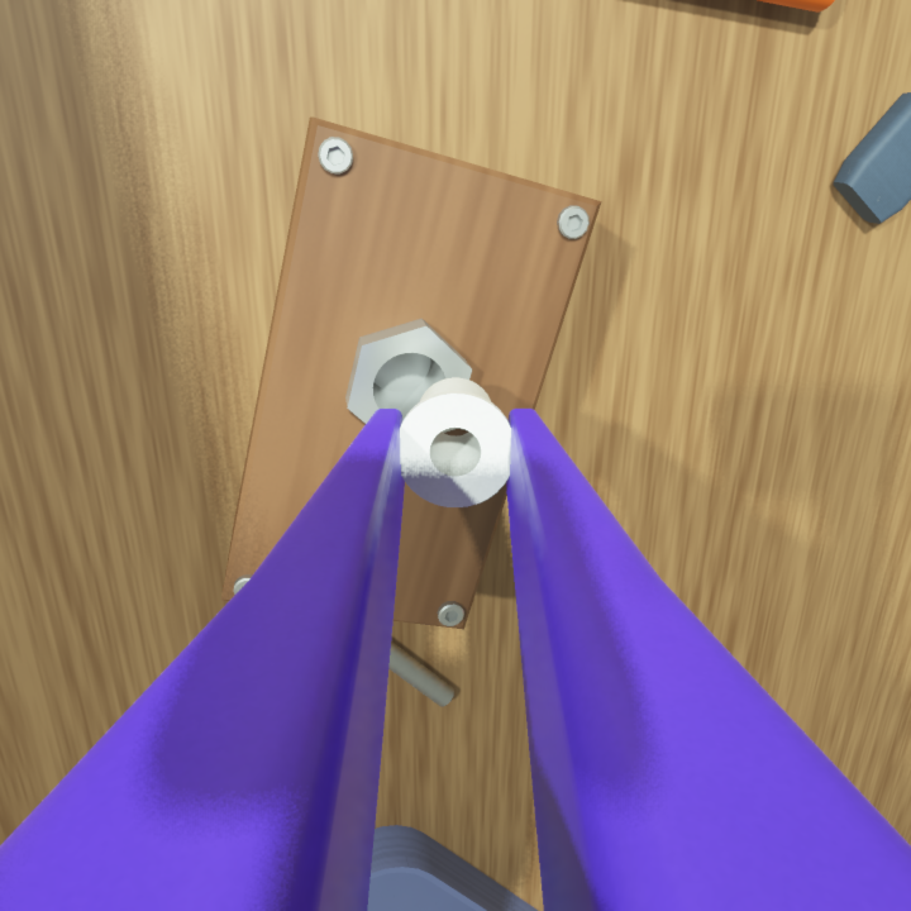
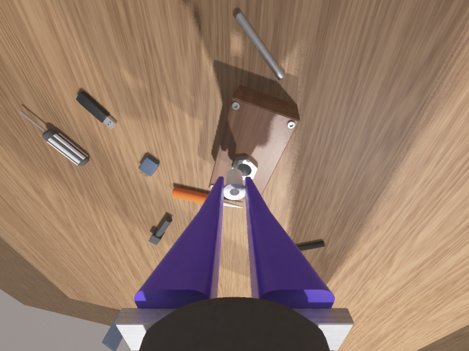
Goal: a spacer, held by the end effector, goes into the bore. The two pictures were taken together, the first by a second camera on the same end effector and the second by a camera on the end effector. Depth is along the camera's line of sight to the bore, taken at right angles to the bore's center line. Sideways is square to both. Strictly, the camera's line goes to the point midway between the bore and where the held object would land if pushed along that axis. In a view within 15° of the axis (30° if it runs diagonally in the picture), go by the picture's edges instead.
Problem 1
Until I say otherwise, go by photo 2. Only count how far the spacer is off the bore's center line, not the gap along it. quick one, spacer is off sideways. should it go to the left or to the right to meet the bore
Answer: to the right
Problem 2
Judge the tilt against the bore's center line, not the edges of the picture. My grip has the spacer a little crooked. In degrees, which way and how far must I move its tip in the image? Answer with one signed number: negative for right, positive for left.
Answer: -11.3°
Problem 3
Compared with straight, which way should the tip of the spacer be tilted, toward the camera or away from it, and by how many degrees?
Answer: Away from the camera, 2.6°
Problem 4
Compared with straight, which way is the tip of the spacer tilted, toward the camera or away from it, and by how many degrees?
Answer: Toward the camera, 2.6°
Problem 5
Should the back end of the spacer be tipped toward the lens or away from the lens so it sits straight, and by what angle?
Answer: Toward the lens, 2.6°
